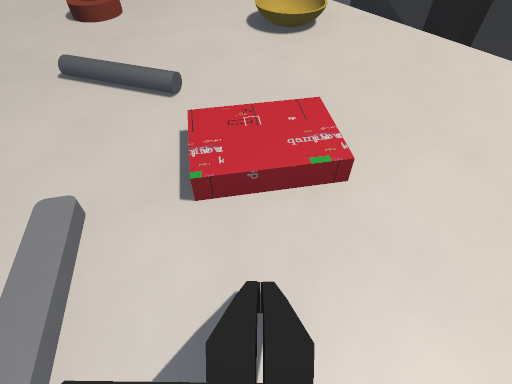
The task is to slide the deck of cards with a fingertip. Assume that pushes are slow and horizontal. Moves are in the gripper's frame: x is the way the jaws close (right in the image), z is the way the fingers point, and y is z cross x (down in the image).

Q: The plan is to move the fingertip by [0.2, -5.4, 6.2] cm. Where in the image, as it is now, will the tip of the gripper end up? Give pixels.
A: [263, 167]

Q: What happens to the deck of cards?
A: It slides along with almost no turn.

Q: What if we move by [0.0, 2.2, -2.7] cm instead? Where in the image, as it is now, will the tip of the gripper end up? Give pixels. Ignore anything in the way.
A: [259, 373]

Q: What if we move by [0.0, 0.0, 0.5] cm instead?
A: [259, 285]
